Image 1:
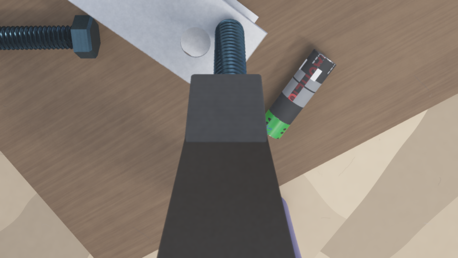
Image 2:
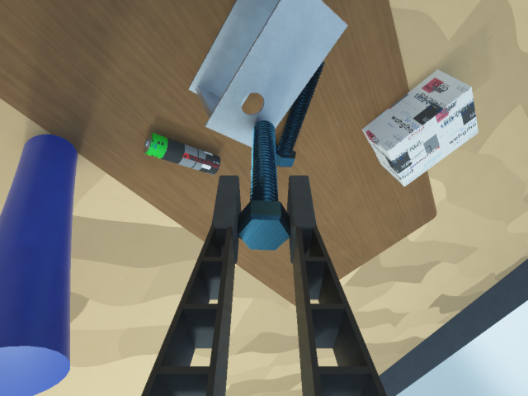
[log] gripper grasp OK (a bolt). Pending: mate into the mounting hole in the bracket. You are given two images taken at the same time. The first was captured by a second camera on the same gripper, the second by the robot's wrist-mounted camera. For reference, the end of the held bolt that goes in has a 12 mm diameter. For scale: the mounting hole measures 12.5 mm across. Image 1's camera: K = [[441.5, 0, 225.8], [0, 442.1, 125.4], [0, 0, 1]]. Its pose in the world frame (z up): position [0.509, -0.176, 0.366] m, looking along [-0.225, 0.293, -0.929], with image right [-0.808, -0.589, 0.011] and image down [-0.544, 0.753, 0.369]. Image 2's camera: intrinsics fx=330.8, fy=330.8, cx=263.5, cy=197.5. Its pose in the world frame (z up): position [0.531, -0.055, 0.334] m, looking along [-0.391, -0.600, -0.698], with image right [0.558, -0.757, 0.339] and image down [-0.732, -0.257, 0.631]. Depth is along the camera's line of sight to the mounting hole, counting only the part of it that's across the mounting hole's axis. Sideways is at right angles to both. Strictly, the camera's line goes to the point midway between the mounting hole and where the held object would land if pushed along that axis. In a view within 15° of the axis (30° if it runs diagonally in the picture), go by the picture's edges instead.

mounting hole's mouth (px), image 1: (195, 42)
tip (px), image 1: (229, 31)
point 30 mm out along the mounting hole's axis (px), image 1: (190, 59)
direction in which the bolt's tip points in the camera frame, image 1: [0.00, -0.66, 0.75]
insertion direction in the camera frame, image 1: [-0.01, -0.37, 0.93]
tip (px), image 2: (264, 129)
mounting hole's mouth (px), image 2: (253, 104)
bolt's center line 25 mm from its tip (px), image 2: (264, 155)
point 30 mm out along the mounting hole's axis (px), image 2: (274, 133)
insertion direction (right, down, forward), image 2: [-0.34, -0.63, 0.70]
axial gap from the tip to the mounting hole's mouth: 3.0 mm
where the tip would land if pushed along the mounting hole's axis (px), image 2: (262, 126)
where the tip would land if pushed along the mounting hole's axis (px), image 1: (229, 30)

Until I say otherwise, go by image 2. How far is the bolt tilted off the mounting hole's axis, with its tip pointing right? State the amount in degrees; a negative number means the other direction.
17

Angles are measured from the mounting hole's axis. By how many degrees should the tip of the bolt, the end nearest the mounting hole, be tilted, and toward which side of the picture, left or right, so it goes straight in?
17° to the left

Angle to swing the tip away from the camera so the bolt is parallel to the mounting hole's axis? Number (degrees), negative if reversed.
-11

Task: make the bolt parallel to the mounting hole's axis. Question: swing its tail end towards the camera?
no

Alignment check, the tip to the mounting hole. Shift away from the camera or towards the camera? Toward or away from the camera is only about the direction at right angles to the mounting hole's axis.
towards

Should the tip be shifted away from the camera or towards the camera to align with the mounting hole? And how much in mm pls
14.6 mm towards

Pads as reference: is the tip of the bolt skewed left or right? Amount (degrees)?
0°

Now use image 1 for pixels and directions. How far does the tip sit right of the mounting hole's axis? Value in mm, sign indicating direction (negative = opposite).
14.0
